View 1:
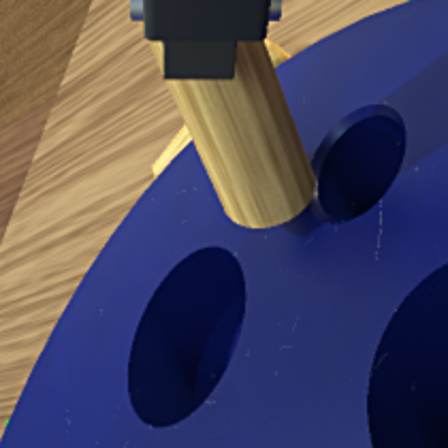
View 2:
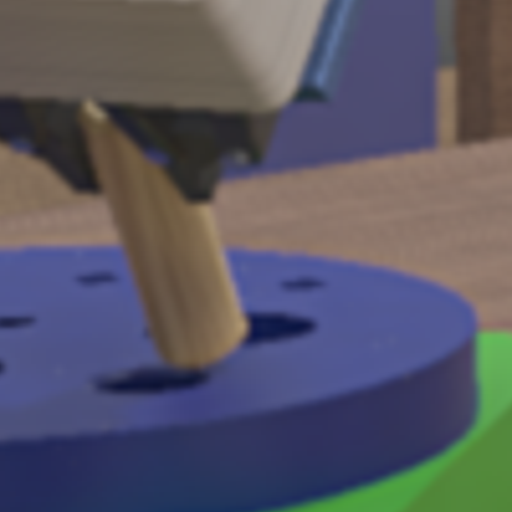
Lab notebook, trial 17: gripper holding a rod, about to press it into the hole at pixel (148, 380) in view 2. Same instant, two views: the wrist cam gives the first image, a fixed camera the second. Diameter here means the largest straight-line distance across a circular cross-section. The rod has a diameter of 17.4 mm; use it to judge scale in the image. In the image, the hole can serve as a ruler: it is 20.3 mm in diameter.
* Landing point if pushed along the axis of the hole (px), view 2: (202, 362)
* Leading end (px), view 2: (202, 343)

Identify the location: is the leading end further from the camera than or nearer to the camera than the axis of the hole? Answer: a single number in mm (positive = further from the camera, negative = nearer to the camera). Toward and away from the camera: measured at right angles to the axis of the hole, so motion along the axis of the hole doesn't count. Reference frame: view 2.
13.5
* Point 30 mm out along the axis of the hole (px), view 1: (225, 75)

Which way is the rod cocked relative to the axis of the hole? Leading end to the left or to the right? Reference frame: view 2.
Right

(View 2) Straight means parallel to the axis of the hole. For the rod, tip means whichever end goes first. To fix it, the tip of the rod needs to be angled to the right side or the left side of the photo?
It needs to be angled to the left side.
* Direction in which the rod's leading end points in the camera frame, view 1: [0.34, 0.80, 0.50]
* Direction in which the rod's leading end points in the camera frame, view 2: [0.19, 0.85, 0.49]
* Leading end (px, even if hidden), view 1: (271, 198)
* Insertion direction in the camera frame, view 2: [0.02, 1.00, 0.03]

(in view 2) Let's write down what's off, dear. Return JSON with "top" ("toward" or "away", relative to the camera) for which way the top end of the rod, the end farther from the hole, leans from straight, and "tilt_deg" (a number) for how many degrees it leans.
{"top": "toward", "tilt_deg": 27}
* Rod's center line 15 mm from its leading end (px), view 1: (247, 138)
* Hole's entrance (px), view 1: (353, 162)

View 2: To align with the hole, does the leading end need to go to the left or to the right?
Left

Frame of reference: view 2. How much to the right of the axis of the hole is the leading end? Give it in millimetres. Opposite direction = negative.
10.1
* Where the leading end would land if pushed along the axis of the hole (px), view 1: (285, 207)

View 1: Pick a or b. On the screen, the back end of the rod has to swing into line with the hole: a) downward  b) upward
a

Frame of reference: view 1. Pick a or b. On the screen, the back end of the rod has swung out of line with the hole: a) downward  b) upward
b
